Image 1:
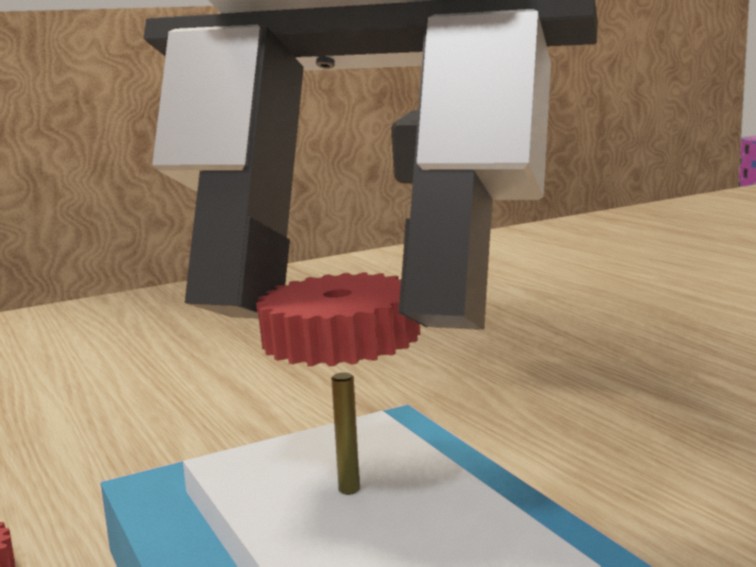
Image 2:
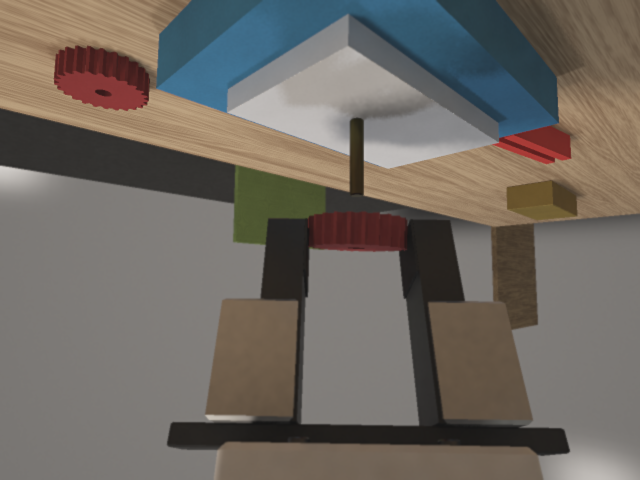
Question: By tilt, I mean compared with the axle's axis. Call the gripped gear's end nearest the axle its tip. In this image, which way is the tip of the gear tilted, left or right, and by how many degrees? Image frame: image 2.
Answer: Right, 2 degrees
